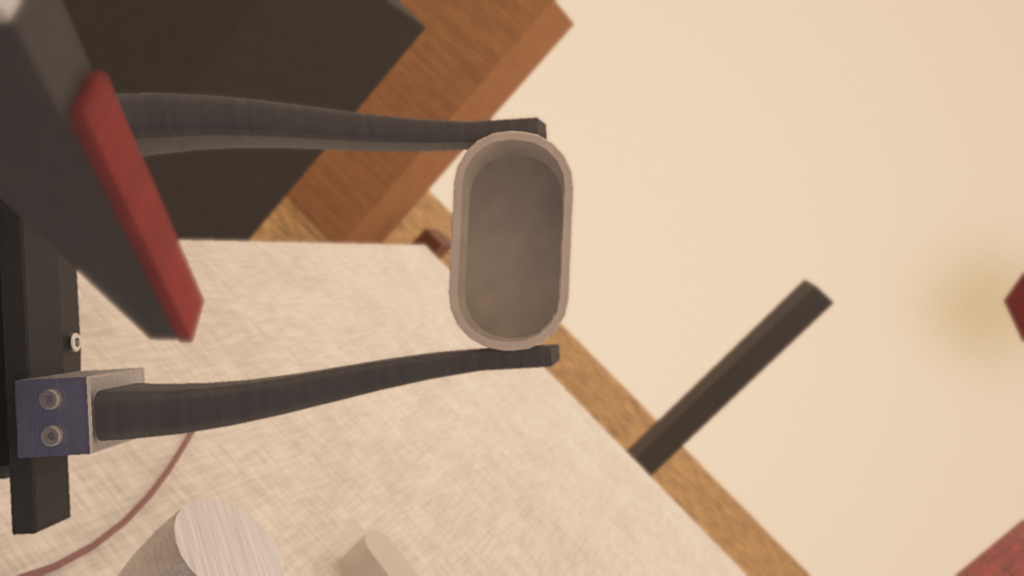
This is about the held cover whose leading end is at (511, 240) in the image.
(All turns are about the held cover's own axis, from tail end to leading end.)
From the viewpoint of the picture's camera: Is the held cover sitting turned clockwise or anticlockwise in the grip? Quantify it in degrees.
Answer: Clockwise, 6°
